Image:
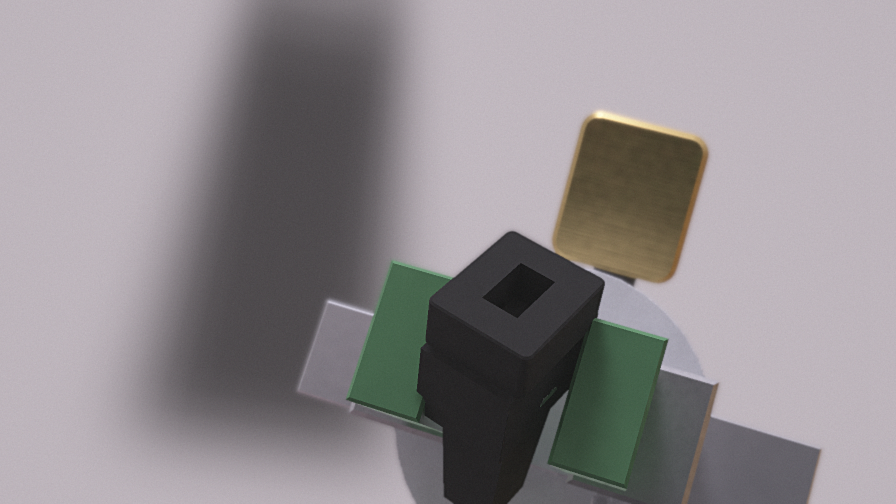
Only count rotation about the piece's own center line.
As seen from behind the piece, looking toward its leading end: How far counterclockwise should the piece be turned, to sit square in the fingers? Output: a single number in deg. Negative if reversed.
-18

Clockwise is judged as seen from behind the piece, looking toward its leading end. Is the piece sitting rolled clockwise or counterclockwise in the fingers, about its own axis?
Counterclockwise

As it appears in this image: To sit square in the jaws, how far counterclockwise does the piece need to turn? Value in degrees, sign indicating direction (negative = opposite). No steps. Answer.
18

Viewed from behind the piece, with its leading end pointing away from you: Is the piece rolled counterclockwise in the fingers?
Yes
